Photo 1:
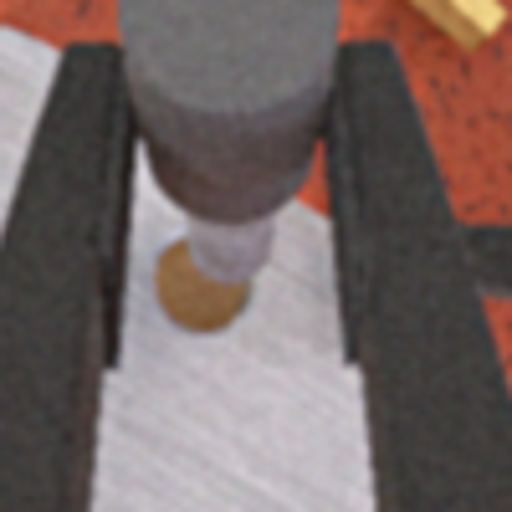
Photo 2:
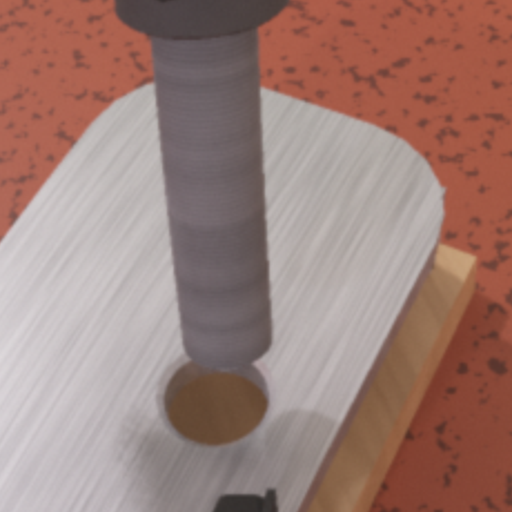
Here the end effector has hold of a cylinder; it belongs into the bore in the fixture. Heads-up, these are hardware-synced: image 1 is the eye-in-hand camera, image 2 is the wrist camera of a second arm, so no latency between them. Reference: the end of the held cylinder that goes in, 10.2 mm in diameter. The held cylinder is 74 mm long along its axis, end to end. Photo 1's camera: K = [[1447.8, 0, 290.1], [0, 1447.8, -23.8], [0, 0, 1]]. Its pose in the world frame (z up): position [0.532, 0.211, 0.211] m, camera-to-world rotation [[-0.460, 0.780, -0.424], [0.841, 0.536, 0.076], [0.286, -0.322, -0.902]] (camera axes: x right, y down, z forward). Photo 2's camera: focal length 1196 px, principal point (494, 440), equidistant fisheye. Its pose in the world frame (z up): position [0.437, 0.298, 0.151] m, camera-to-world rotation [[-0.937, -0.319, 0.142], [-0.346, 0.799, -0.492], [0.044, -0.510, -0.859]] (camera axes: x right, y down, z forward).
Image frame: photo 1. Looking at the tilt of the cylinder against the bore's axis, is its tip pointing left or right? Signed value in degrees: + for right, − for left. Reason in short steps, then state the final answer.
Tip at (231, 242)
50 mm back along its center line: (230, 110)
If it were straight, that would be at (394, 112)
The difference has a component of 156.3 px left
At about 10.72 px/mm, that's 156.3 / 10.72 = 14.6 mm
Its rear end leans asin(14.6 / 50) = 17° that way, so its tip points right
Final answer: 17
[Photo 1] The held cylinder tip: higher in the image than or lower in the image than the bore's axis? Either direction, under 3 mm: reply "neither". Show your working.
Tip at (231, 242), bore at (206, 279)
Gap along the axis ≈ 10.6 mm
Pushed straight in, it lands at (206, 261)
Its miss has a component of 17.4 px up in the image
Scale that way ≈ 7.96 px/mm
Offset = 17.4 / 7.96 = 2.2 mm
Final answer: neither
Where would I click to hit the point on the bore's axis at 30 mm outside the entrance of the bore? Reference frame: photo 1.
(283, 220)
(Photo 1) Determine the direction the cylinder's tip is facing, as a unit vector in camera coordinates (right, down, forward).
[-0.04, 0.40, 0.92]
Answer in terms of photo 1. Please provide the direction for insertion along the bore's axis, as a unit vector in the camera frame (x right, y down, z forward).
[-0.33, 0.39, 0.86]
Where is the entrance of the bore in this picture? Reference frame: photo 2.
(215, 394)
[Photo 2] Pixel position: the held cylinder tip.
(228, 345)
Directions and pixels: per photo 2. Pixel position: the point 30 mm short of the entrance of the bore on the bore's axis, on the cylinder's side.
(194, 237)
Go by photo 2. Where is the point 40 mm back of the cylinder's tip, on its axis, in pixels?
(203, 14)
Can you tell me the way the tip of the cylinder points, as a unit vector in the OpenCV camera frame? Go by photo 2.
[-0.07, 0.71, 0.70]
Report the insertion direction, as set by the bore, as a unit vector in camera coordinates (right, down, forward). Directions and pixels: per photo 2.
[-0.13, 0.48, 0.87]
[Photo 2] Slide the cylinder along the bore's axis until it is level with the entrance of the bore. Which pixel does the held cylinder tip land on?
(234, 393)
